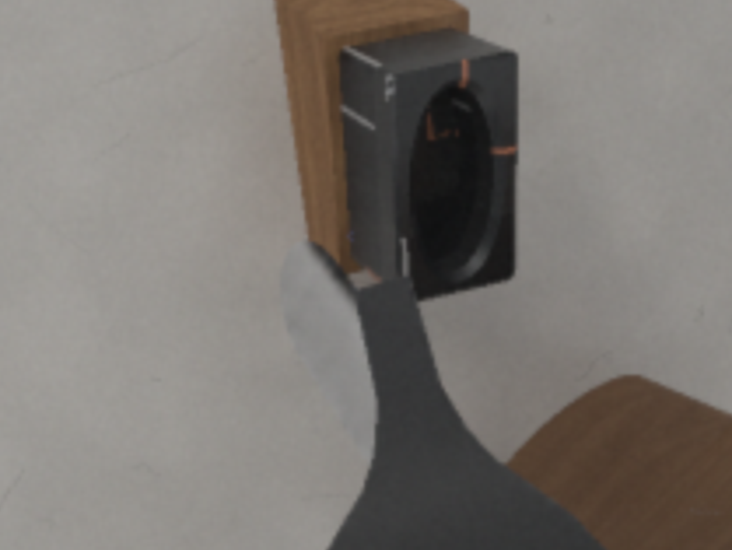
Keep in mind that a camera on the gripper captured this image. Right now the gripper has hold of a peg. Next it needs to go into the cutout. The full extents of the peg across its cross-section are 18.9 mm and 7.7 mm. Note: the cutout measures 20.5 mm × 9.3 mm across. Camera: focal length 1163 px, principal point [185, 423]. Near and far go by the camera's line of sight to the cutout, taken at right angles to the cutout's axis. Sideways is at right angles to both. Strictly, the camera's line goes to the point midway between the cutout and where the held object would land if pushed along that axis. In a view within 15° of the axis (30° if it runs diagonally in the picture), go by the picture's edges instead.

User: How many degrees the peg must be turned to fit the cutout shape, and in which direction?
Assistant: 14° clockwise

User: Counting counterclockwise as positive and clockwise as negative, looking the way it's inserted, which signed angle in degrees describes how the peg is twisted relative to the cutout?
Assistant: 14°

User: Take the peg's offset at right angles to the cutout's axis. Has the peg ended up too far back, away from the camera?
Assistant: No

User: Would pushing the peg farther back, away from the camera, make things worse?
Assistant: No

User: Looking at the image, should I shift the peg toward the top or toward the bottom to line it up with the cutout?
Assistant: Shift it toward the top of the image.

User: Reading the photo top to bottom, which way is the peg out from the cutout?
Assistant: Toward the bottom

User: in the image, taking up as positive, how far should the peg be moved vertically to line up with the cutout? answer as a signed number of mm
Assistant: +19.1 mm

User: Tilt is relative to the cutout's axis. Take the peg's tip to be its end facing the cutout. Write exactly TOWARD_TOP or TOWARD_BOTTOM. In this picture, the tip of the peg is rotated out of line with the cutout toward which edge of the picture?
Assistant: TOWARD_TOP

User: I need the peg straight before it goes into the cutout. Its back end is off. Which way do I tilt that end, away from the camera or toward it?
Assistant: Toward the camera.
